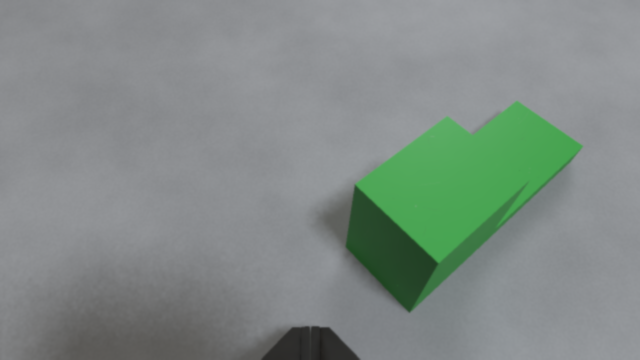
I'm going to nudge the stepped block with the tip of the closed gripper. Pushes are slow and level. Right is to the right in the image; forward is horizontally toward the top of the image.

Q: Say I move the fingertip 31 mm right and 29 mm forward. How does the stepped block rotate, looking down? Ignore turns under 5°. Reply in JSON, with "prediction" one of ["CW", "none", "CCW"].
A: {"prediction": "none"}
